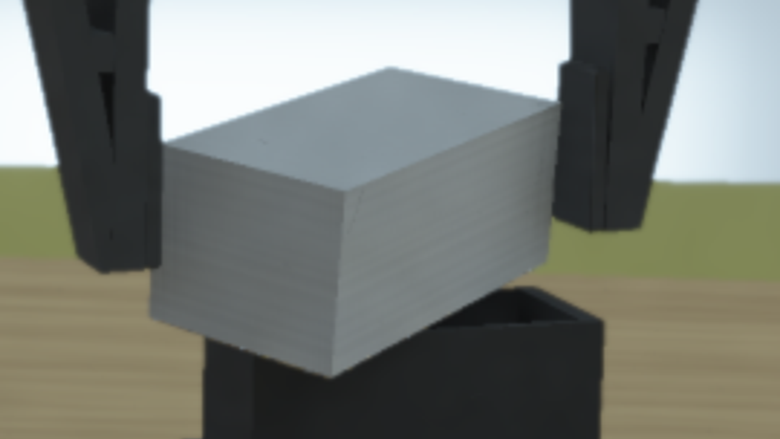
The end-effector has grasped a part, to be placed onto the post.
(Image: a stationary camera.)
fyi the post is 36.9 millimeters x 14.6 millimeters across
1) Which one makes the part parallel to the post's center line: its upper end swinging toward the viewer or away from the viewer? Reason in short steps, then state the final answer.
If it were straight, the part would be seen about 76° from end-on
It's seen about 70° from end-on
Its upper end leans 76 - 70 = 6° toward the viewer, so its bottom points away from the viewer
So: away
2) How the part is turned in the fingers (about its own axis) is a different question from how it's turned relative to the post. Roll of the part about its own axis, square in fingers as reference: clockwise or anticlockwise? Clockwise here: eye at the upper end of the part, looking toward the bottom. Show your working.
Across its bottom, its midline runs from [271, 265] to [447, 317]
Square in the fingers, that would run from [311, 256] to [406, 328]
So it's rolled about 32° anticlockwise
So: anticlockwise
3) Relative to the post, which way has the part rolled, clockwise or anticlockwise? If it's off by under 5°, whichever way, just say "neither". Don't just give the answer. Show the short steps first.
Across its bottom, its midline runs from [271, 265] to [447, 317]
Matched to the post, that would run from [318, 256] to [398, 328]
So it's rolled about 36° anticlockwise
So: anticlockwise
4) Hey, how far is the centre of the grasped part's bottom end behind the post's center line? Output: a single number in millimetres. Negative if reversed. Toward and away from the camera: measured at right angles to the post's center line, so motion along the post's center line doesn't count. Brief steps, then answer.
Bottom at [356, 290], post at [401, 312]
Gap along the axis ≈ 2.5 mm
Pushed straight on, it lands at [356, 315]
Its miss has a component of 5.3 px toward the viewer
Scale that way ≈ 2.53 px/mm
Offset = 5.3 / 2.53 = 2.1 mm
So: -2.1
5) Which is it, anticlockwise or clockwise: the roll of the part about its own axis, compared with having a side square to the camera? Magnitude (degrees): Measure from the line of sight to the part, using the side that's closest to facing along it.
clockwise, 29°
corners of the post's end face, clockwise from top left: [204, 303], [534, 285], [605, 320], [253, 342]
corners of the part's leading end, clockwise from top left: [148, 319], [377, 219], [547, 264], [331, 380]
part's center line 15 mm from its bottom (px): [368, 147]
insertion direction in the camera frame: [0.00, 0.99, 0.13]
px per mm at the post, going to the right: 10.2
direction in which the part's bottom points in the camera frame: [-0.03, 0.97, 0.25]
